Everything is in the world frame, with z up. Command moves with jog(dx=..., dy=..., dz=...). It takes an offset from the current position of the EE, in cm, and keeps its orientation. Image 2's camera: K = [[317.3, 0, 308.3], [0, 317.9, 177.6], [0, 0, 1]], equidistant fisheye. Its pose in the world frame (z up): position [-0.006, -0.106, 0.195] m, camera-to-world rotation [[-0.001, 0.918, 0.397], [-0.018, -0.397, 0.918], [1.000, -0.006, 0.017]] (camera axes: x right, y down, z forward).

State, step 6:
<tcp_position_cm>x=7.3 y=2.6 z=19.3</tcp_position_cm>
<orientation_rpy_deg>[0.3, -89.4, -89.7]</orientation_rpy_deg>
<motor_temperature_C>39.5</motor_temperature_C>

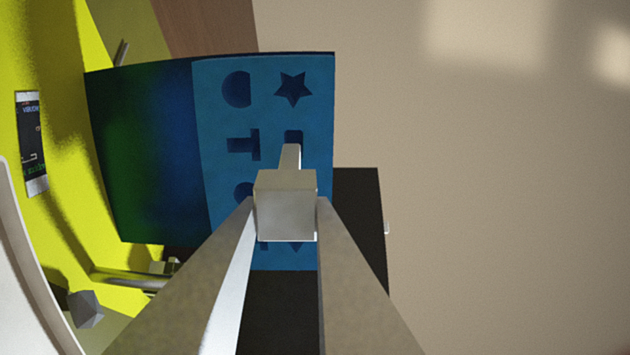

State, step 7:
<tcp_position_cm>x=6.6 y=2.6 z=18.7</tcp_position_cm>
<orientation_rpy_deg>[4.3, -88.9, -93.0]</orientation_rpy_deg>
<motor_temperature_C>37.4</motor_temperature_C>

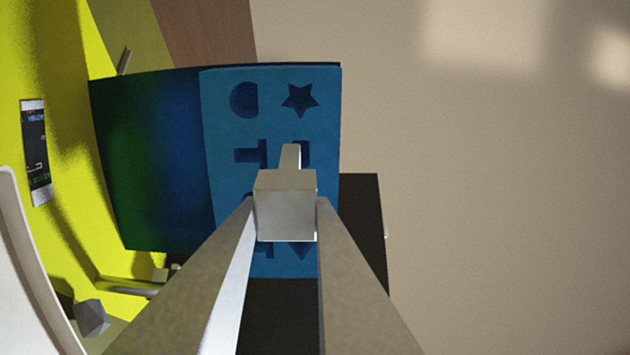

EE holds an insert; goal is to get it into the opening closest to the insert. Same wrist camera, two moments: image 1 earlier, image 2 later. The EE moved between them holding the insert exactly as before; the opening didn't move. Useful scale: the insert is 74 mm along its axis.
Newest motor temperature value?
37.4 C

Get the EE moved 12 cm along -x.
jog(dx=-12.0, dy=0.0, dz=0.0)
